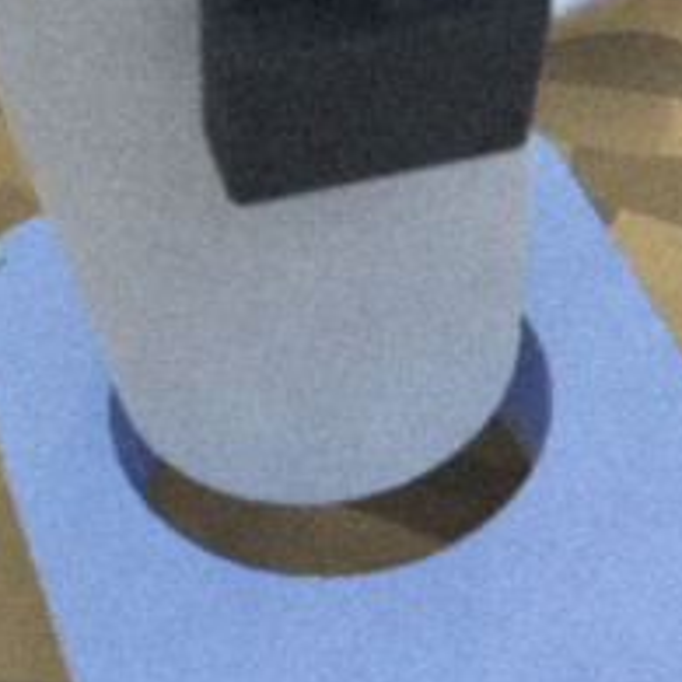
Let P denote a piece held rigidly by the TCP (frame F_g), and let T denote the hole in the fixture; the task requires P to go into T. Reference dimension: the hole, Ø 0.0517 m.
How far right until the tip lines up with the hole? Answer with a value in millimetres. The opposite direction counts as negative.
1

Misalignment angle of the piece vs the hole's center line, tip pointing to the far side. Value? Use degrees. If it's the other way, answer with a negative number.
1

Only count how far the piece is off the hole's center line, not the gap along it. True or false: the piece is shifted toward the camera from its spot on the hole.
False

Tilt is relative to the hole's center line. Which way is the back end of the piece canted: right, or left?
It's canted left.

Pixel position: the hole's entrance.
(331, 393)

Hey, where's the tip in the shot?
(315, 337)

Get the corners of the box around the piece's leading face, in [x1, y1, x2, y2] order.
[114, 189, 517, 503]

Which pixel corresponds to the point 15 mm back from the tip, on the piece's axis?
(301, 250)

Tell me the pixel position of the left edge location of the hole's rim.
(108, 411)

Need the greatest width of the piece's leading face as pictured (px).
405

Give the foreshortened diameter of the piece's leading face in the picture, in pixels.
310

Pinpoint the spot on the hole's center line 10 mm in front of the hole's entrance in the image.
(326, 337)

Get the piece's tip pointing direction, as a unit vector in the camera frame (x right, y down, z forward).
[0.05, 0.56, 0.83]

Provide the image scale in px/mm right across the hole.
8.6

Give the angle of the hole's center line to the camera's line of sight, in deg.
39

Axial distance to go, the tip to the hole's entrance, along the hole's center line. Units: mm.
3 mm

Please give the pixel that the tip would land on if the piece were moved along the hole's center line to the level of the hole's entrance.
(317, 353)
